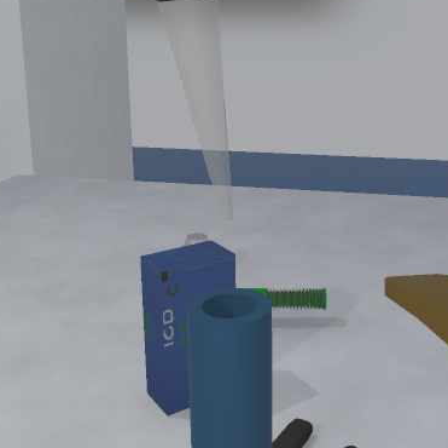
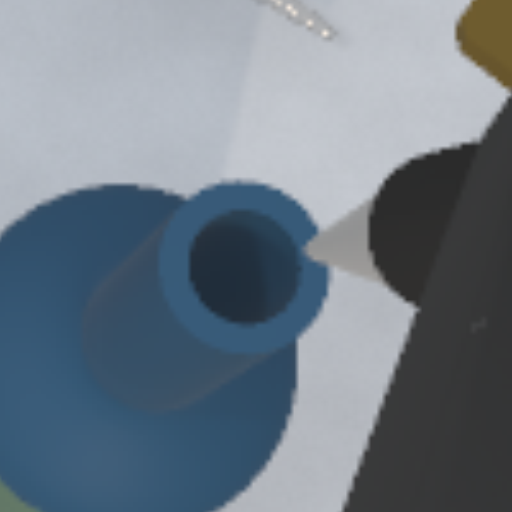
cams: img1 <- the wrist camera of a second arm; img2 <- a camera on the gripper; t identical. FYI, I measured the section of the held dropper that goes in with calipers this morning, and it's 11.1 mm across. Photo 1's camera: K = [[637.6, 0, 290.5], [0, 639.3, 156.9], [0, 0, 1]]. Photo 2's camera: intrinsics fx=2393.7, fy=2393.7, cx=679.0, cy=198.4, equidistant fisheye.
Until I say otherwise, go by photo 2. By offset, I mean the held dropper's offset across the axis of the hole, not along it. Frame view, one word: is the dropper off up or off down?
down

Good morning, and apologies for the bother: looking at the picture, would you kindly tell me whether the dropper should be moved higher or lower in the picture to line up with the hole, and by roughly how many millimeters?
Higher, by 2.0 mm

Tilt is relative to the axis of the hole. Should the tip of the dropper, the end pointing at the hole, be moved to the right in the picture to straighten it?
No

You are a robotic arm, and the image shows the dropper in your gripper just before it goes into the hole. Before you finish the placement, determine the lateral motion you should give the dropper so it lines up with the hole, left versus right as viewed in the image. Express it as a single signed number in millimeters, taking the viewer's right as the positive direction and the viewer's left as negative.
-2.1 mm

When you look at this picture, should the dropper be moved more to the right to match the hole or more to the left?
left

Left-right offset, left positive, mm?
-2.1 mm

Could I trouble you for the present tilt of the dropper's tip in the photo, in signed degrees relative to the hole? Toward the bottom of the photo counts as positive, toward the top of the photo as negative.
-10°

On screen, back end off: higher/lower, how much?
Lower, 10°

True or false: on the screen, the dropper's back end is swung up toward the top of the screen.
False
